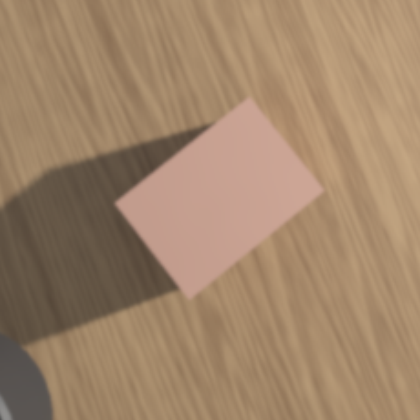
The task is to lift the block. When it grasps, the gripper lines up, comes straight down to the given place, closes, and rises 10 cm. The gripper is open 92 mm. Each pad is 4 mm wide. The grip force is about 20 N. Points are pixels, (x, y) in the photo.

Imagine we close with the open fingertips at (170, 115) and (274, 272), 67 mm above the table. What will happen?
It's held firmly, and lifts cleanly.
